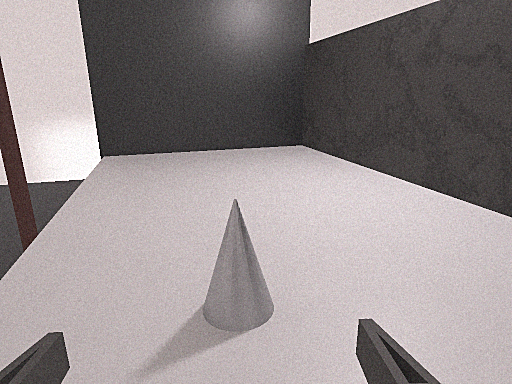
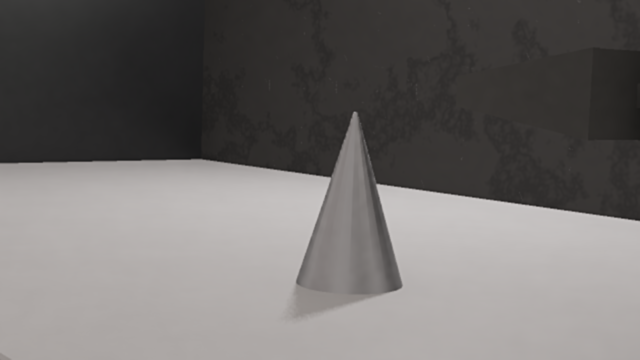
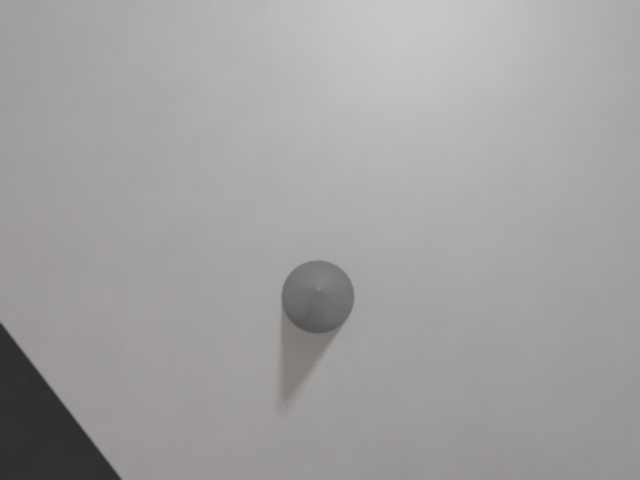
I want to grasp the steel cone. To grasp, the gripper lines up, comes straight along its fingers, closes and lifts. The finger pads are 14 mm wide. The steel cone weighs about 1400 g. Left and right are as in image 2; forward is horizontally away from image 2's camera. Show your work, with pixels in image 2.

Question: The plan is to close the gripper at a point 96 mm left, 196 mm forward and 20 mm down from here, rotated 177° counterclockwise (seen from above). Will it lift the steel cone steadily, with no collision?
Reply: Open fingertips: [276, 115] and [404, 118]
Their height above the table: 115 mm
Way in: clear.
Between the pads: nothing. They close 5 mm short of it.
Answer: No
